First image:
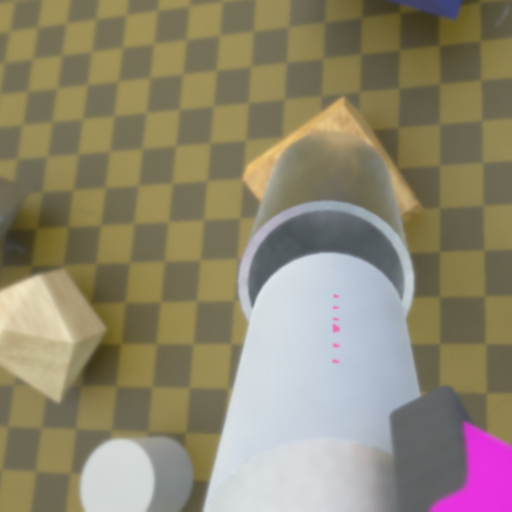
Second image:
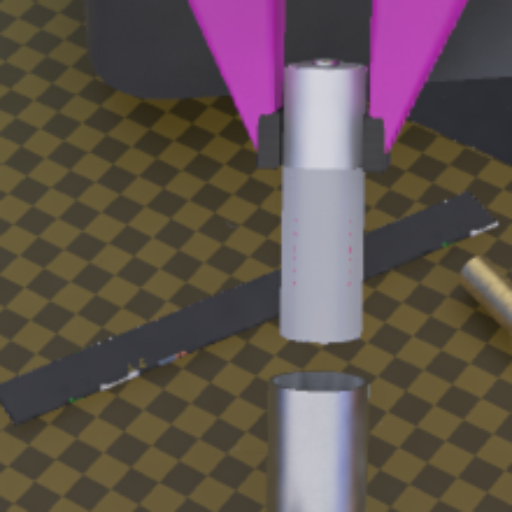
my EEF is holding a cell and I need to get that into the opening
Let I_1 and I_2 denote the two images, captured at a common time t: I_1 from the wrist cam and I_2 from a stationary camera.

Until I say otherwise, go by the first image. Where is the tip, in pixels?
(328, 324)
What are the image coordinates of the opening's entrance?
(326, 285)
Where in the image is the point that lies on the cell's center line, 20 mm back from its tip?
(326, 399)
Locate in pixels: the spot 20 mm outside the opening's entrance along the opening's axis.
(323, 344)
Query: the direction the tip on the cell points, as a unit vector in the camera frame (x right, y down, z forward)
[-0.05, -0.22, 0.97]
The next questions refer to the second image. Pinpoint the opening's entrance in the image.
(319, 381)
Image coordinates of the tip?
(320, 335)
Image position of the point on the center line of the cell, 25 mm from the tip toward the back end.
(322, 240)
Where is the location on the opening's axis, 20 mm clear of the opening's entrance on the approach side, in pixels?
(320, 305)
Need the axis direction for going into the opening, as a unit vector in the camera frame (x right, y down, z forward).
[-0.01, 0.97, 0.23]
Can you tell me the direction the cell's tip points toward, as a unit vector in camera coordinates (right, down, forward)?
[0.00, 0.97, 0.22]
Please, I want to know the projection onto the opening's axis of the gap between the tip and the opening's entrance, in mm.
11.9
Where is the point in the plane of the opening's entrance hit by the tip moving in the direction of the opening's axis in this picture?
(319, 380)
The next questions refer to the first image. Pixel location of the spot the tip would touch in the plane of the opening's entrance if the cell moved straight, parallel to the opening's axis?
(329, 291)
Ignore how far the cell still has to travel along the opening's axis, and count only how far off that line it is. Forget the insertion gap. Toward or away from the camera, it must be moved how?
Toward the camera
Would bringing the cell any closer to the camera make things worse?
No
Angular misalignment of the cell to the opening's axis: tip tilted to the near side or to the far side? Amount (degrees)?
0 degrees
